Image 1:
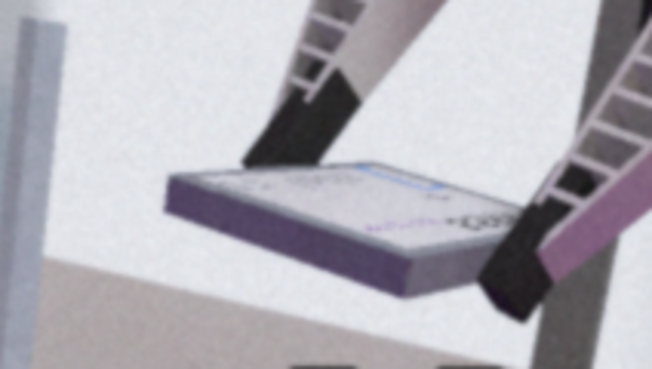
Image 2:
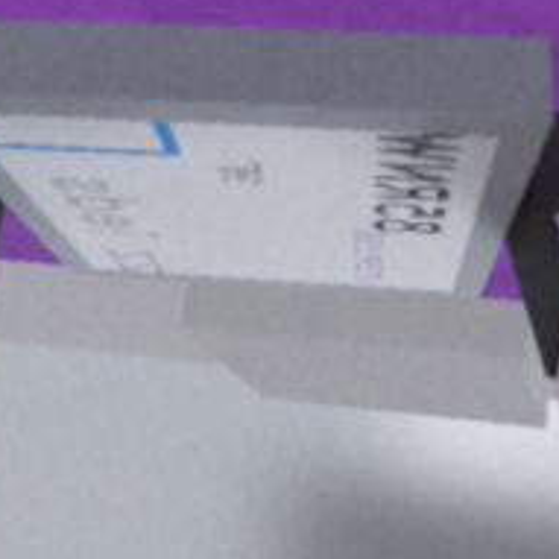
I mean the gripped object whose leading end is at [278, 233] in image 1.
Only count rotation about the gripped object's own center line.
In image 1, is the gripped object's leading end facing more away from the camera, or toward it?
toward
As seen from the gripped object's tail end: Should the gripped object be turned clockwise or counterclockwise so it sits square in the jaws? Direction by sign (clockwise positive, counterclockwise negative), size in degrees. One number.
-5
